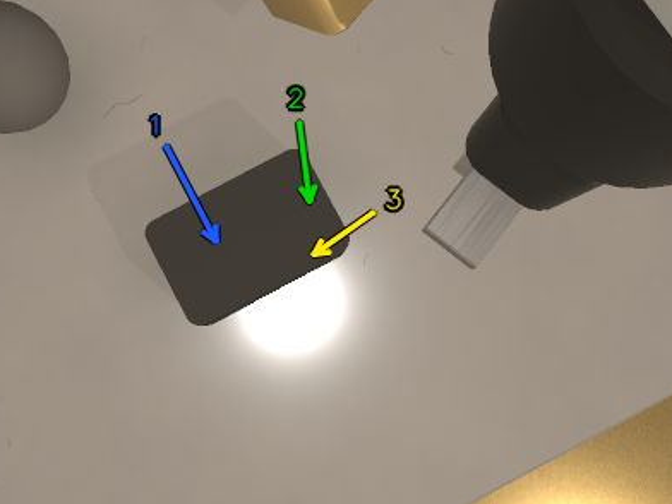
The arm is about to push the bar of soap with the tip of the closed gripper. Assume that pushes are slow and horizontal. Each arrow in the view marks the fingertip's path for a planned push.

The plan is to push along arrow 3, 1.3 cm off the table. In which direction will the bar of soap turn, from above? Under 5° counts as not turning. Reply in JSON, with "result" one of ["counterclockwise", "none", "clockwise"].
{"result": "clockwise"}
